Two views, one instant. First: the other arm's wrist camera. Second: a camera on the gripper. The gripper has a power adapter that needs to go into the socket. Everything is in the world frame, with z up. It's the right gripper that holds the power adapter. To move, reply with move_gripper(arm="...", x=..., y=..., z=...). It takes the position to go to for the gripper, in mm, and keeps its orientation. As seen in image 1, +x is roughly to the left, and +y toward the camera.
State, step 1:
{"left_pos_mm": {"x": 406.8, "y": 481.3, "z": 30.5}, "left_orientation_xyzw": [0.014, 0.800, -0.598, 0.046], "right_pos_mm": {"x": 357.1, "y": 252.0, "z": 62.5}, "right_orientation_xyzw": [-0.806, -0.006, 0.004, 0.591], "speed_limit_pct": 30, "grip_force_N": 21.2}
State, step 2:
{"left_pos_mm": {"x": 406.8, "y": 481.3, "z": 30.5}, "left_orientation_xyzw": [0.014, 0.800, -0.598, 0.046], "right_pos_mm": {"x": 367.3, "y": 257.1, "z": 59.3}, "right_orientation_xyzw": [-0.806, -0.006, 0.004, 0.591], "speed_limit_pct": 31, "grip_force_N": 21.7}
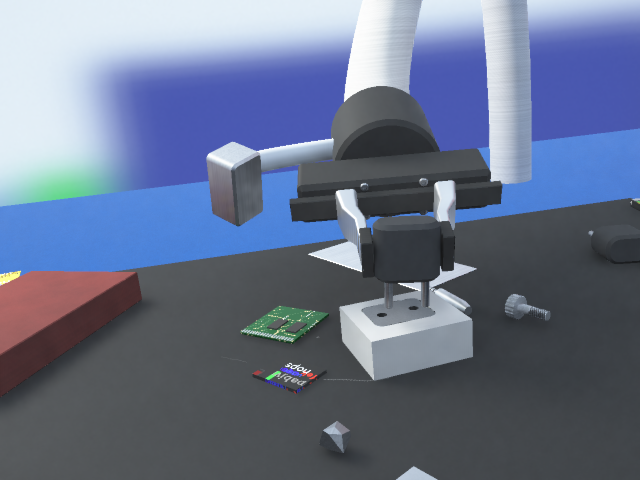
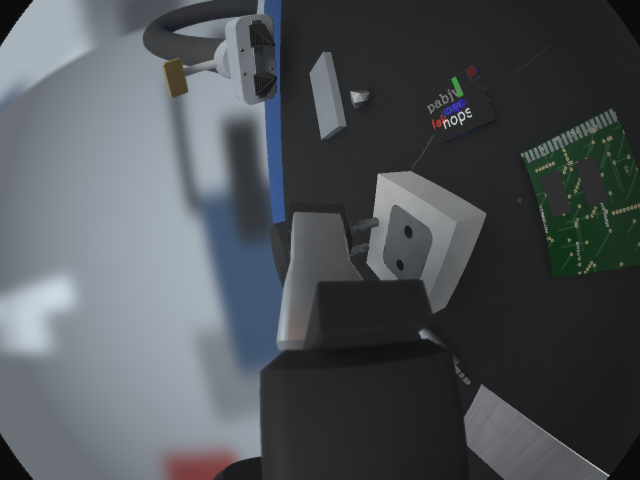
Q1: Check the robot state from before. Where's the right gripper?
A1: {"x": 367.3, "y": 257.1, "z": 59.3}
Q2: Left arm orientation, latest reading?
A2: [0.014, 0.800, -0.598, 0.046]
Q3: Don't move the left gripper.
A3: move_gripper(arm="left", x=406.8, y=481.3, z=30.5)
